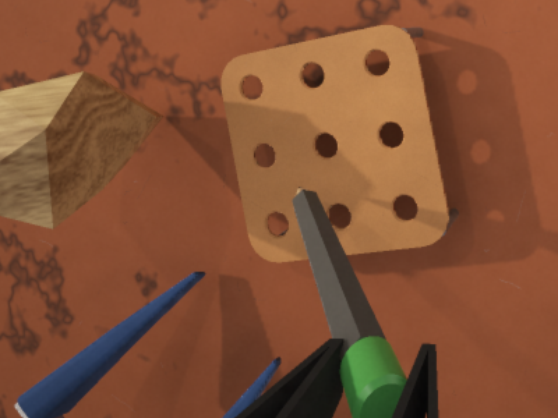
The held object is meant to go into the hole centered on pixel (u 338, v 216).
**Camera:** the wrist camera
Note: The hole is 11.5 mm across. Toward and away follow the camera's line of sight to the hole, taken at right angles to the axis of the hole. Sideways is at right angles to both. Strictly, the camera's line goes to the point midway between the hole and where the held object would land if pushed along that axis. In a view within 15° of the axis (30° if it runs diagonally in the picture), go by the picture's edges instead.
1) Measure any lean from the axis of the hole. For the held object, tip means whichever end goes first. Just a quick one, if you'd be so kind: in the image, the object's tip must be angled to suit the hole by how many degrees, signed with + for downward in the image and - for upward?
+18°

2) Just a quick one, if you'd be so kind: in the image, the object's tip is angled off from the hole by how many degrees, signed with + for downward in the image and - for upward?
-18°

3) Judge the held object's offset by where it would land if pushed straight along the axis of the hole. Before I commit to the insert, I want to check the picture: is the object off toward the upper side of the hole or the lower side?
It's off toward the upper side in the picture.

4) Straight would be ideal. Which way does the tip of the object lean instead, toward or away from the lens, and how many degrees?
Away from the lens, 34°

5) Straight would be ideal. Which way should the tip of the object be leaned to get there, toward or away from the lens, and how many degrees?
Toward the lens, 34°
